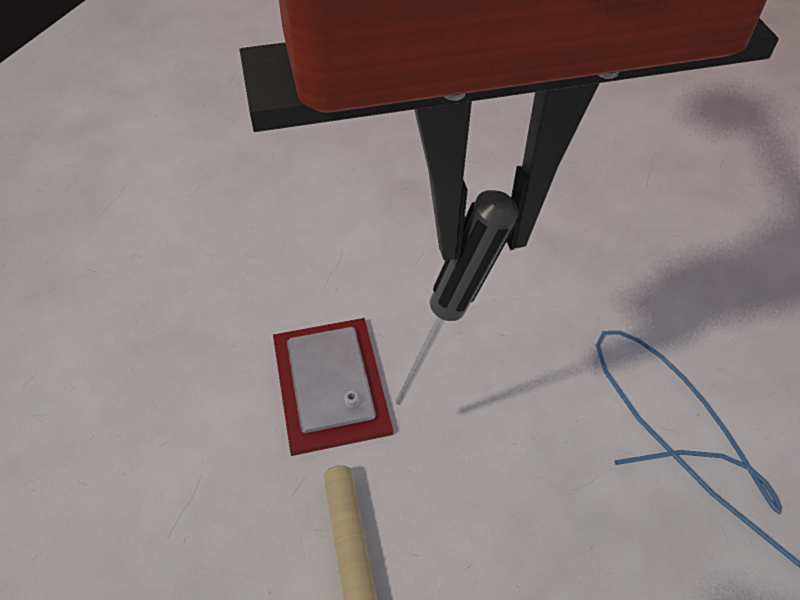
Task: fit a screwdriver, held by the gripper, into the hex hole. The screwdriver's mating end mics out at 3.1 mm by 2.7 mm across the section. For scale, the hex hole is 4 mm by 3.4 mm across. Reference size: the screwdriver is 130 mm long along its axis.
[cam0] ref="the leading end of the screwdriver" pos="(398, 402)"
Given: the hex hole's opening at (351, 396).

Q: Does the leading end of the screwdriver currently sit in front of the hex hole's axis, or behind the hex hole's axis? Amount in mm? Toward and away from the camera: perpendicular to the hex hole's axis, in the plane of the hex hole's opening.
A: in front, 23.0 mm
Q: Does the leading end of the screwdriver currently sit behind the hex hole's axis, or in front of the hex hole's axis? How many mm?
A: in front, 23.0 mm
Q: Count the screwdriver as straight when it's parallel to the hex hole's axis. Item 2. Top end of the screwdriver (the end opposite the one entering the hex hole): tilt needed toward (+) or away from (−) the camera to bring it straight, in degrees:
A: -7°
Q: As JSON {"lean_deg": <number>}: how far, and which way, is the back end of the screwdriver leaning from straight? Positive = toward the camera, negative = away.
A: {"lean_deg": 7}
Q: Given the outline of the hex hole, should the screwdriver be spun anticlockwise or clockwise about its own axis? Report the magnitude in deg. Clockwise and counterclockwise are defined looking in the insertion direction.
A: Can't tell exactly from this view: somewhere between 9° clockwise and 32° anticlockwise. A closer look or another angle would help.
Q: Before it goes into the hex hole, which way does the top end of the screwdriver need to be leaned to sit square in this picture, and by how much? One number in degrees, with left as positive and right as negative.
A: 12°
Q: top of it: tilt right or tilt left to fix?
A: left
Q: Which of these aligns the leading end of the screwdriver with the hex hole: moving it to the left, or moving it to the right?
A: left
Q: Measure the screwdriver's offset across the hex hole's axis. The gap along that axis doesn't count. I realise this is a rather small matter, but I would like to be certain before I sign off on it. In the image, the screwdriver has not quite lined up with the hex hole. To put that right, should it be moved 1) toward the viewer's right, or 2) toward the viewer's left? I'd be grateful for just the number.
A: 2
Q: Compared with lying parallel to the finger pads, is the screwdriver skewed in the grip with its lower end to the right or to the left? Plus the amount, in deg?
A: left, 11°
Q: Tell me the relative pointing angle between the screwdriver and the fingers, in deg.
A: 13°
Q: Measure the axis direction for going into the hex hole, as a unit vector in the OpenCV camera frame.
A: [0.00, 0.64, 0.77]
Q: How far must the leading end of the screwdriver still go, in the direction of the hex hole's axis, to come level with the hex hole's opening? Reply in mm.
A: 29.9 mm
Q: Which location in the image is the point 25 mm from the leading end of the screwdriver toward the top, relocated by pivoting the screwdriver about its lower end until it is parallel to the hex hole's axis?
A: (398, 368)
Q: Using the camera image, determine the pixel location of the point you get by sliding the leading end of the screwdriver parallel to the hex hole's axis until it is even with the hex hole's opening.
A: (399, 436)
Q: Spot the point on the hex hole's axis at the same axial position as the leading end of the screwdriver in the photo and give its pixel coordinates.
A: (347, 360)
